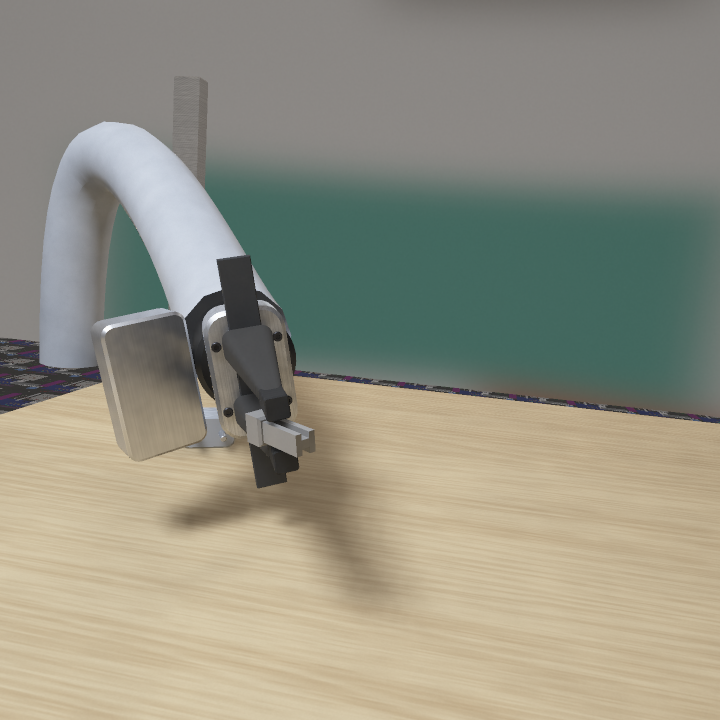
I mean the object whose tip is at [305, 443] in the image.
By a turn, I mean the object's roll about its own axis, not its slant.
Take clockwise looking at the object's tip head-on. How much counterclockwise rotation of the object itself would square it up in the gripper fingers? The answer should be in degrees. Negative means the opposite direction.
4

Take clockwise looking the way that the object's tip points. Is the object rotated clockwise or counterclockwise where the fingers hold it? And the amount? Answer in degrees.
counterclockwise, 4 degrees

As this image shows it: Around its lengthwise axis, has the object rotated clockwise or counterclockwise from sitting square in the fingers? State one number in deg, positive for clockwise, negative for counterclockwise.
4
